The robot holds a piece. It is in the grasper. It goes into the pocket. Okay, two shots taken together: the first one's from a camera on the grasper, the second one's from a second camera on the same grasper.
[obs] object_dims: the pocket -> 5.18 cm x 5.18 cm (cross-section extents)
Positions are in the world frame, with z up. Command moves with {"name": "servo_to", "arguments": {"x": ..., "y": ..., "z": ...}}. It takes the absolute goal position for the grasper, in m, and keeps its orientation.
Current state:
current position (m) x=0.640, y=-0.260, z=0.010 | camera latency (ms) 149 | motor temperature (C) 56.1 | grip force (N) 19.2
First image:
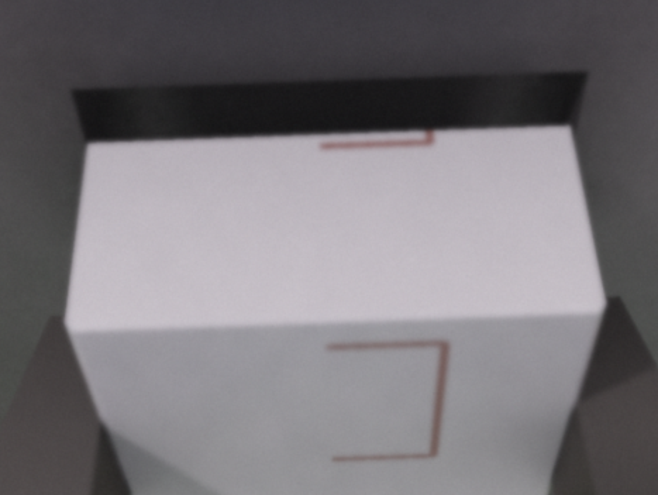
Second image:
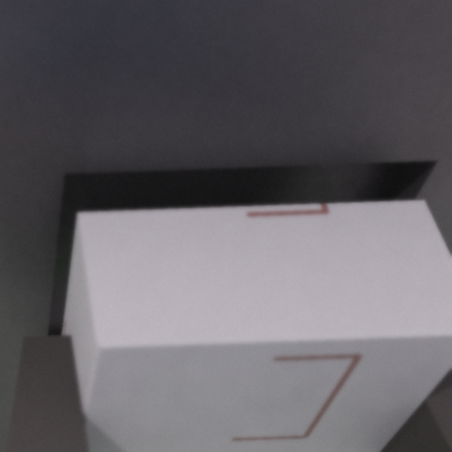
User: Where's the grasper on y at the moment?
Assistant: -0.260

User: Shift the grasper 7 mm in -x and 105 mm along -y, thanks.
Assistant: {"name": "servo_to", "arguments": {"x": 0.633, "y": -0.365, "z": 0.010}}
